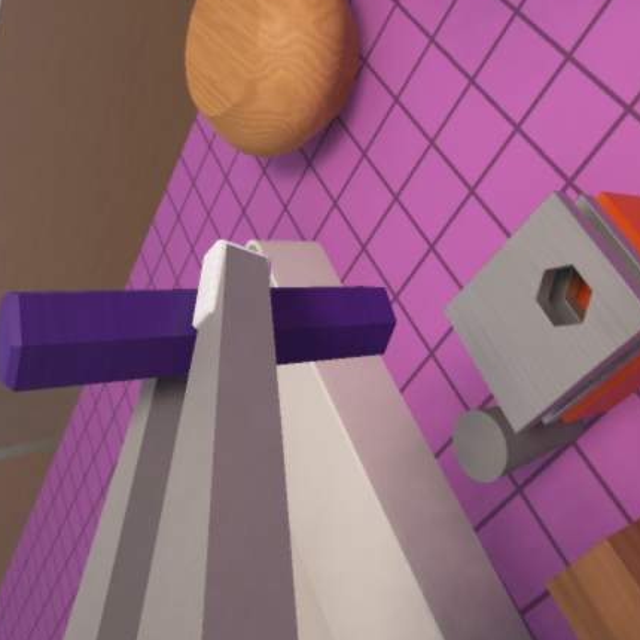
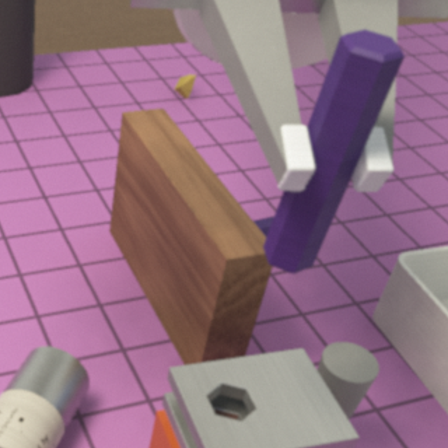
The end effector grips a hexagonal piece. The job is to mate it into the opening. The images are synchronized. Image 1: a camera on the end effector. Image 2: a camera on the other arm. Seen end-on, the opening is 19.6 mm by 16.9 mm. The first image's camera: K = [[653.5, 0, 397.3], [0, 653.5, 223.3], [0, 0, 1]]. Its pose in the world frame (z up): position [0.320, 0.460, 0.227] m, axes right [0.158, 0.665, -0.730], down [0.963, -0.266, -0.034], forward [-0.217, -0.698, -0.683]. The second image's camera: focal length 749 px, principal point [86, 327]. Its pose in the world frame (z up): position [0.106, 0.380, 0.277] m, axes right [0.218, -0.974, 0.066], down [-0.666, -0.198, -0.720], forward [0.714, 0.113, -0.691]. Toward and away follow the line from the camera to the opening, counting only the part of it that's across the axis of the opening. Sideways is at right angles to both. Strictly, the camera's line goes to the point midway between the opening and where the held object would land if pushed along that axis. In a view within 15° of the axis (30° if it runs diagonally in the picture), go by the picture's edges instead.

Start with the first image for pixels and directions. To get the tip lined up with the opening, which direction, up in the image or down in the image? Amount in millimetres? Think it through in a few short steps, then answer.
Tip at [376, 319], opening at [562, 296]
Gap along the axis ≈ 69.9 mm
Pushed straight in, it lands at [553, 303]
Its miss has a component of 7.1 px down in the image
Scale that way ≈ 3.41 px/mm
Offset = 7.1 / 3.41 = 2.1 mm
Final answer: 2.1 mm up
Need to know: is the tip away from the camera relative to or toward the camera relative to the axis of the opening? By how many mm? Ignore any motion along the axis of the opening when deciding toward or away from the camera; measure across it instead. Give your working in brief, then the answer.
The first image: tip at [376, 319], opening at [562, 296]
The second image: tip at [286, 259], opening at [231, 401]
Let g be the gap along the axis, d the offset away from the first image's camera, and s the offset downward in the first image
s ≈ 2.1 mm
In the first image it looks 40.9 mm out along the axis: 0.54 g + 0.84 d - 0.01 s = 40.9
In the second image it looks 49.2 mm out along the axis: 0.68 g + 0.01 d + 0.73 s = 49.2
Solving: g = 70.0 mm, d = 3.7 mm
Final answer: 3.7 mm away
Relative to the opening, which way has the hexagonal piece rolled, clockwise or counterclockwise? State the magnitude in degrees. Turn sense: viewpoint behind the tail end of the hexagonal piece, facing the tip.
10 degrees clockwise
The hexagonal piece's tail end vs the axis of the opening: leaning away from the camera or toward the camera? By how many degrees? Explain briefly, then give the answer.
Tip at [376, 319]
50 mm back along its center line: [153, 332]
If it were straight, that would be at [159, 337]
The difference has a component of 6.8 px away from the camera
At about 2.37 px/mm, that's 6.8 / 2.37 = 2.9 mm
Its tail end leans asin(2.9 / 50) = 3° that way, so its tip points toward the camera
Final answer: 3 degrees away
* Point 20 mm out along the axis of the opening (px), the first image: [521, 299]
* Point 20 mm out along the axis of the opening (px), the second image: [242, 365]
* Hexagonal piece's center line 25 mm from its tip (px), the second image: [311, 196]
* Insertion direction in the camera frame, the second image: [-0.07, 0.72, 0.69]
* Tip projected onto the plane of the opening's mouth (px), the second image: [241, 400]
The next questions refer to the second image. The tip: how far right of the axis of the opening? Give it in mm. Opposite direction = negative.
3.4
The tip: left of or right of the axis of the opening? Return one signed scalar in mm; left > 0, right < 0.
-3.4
